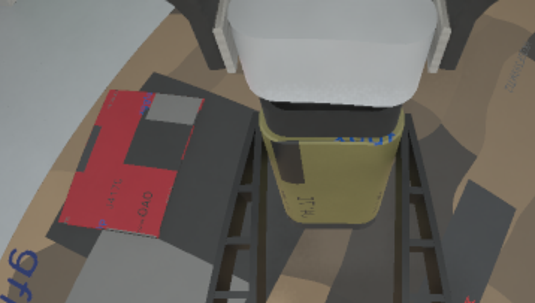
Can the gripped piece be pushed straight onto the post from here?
No. Twist the gripped piece 3 degrees counterclockwise, as seen from its rear end. Then push it straight on.
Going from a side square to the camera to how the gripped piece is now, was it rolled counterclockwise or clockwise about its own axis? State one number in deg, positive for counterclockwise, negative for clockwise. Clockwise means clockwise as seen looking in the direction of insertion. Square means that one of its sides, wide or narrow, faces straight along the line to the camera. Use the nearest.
-4
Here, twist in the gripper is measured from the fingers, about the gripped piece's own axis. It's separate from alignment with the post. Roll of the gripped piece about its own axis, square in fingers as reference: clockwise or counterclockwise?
clockwise
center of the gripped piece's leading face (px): (332, 72)
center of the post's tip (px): (331, 89)
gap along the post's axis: 8 mm
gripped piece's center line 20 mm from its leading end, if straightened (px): (332, 15)
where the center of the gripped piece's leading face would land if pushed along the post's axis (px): (332, 89)
